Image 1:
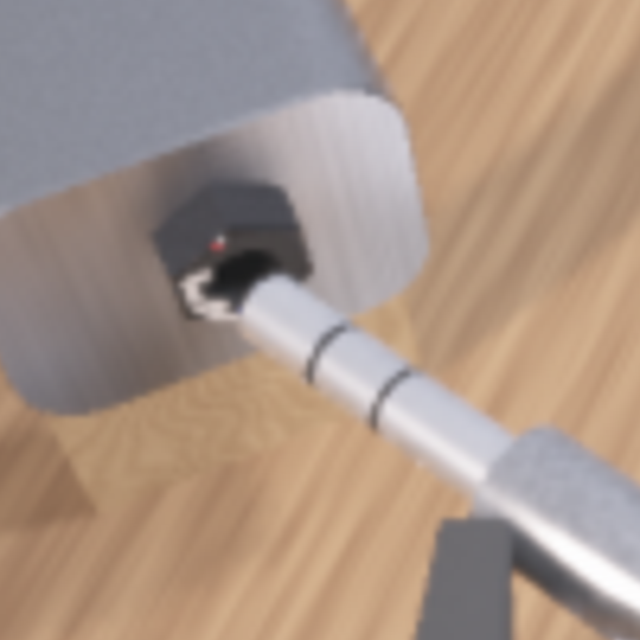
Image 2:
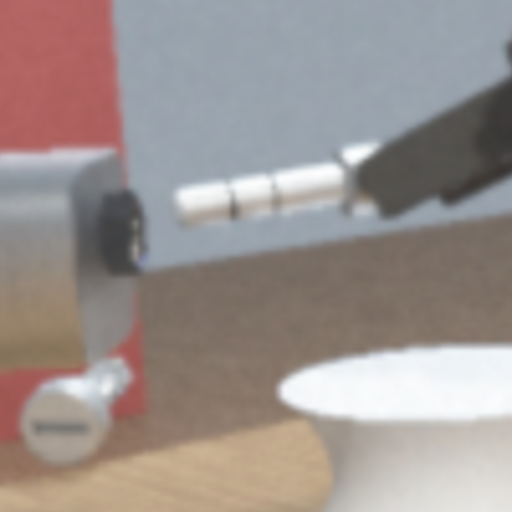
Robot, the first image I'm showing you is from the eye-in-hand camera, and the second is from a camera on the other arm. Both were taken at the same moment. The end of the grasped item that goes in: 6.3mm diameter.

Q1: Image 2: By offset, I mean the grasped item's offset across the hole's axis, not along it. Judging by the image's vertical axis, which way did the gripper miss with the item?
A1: Up

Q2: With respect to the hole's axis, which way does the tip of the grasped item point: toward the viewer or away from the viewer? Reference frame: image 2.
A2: Toward

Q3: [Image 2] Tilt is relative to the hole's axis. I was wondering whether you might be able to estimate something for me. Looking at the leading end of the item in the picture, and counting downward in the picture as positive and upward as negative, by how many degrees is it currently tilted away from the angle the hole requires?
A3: +6.4°
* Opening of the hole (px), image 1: (244, 276)
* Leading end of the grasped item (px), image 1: (260, 304)
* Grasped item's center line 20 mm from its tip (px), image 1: (427, 422)
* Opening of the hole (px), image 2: (139, 233)
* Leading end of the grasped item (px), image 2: (173, 210)
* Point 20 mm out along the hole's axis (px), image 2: (258, 227)
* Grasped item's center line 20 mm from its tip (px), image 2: (287, 192)
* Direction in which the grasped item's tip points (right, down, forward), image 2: [-0.93, 0.20, -0.32]
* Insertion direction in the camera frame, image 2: [-1.00, 0.03, 0.09]
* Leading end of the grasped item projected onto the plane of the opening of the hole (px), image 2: (137, 212)
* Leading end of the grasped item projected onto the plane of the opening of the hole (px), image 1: (238, 252)
